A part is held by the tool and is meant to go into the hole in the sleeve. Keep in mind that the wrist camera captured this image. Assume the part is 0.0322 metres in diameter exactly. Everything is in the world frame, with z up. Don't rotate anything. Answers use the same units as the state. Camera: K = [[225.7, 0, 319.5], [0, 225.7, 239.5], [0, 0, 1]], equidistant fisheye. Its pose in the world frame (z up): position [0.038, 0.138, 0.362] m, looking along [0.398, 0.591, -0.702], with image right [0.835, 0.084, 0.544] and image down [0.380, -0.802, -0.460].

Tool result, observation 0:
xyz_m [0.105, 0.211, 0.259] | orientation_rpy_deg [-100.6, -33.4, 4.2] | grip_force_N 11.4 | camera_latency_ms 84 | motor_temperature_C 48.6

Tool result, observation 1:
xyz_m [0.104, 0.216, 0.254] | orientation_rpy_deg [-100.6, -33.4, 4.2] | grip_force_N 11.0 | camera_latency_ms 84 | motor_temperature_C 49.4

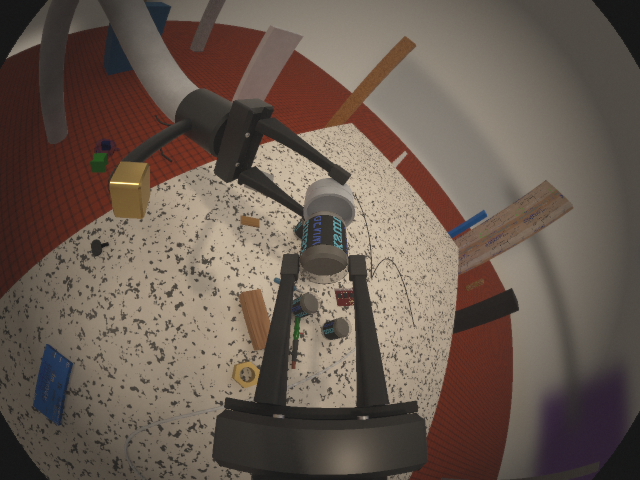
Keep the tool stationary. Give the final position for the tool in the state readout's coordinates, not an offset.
[0.104, 0.216, 0.254]
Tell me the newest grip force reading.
11.0 N
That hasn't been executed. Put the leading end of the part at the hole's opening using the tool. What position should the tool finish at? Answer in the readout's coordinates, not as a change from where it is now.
[0.111, 0.236, 0.249]
